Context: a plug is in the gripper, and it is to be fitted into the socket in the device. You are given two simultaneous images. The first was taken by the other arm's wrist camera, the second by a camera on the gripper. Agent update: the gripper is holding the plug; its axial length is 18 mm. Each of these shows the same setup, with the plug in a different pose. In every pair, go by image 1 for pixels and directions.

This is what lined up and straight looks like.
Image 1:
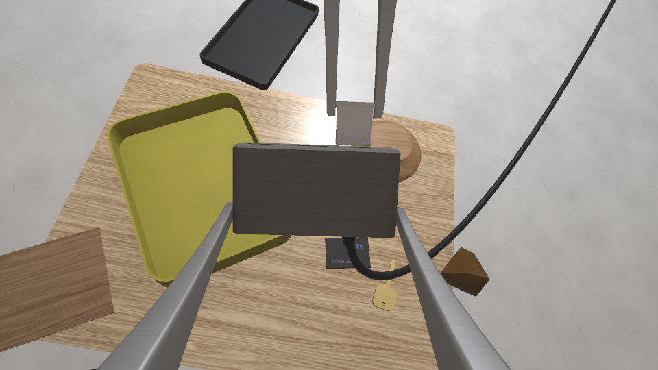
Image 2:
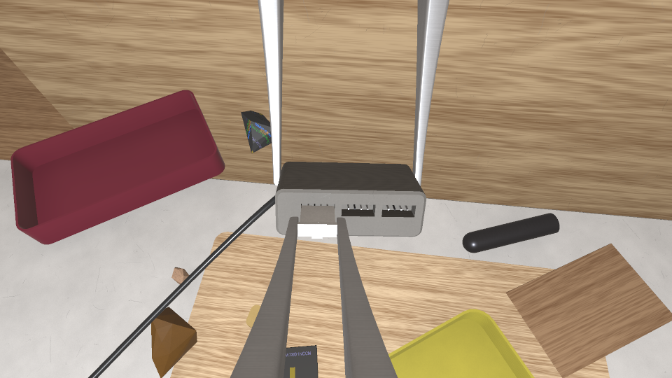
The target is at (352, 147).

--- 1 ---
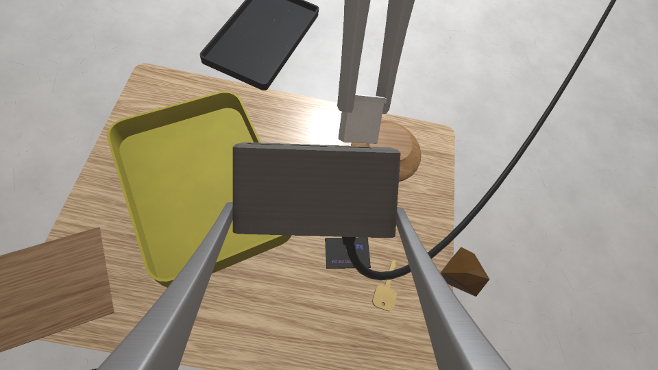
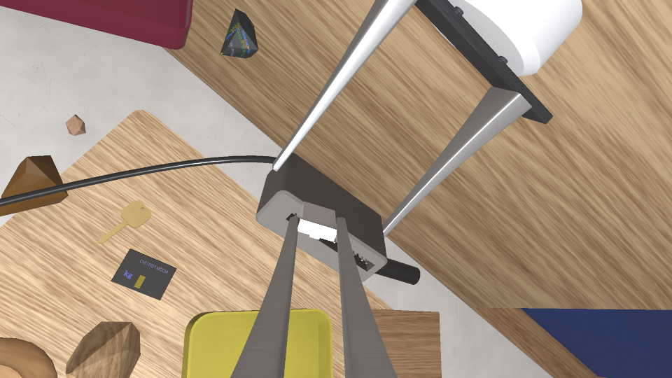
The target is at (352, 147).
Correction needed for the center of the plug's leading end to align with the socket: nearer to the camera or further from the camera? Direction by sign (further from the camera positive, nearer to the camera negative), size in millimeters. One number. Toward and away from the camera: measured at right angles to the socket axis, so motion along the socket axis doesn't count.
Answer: 12.6
